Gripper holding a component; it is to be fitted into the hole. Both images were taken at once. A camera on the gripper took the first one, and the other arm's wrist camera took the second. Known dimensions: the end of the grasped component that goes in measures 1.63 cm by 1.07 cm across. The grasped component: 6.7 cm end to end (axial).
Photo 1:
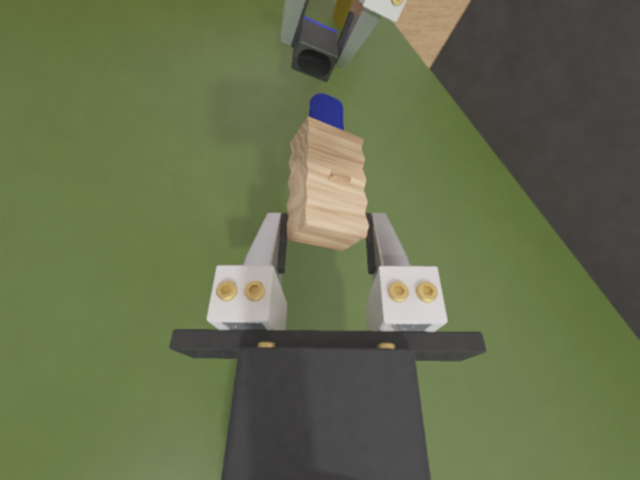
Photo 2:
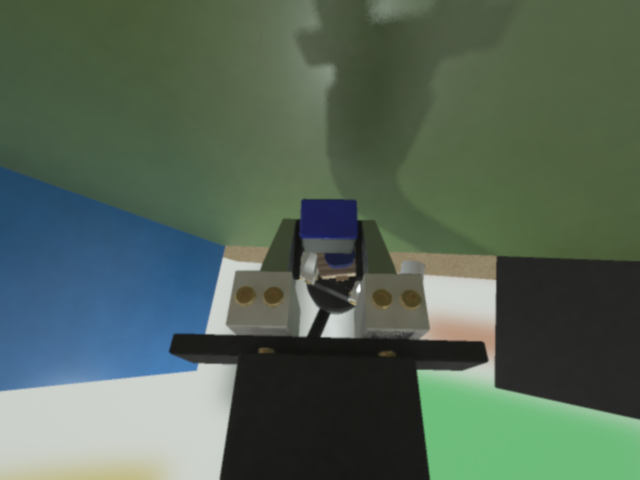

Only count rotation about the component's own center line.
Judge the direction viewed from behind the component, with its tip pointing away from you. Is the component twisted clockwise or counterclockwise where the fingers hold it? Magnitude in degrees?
clockwise, 30°
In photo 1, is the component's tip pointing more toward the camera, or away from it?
away
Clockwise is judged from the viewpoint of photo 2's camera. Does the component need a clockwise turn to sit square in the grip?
yes
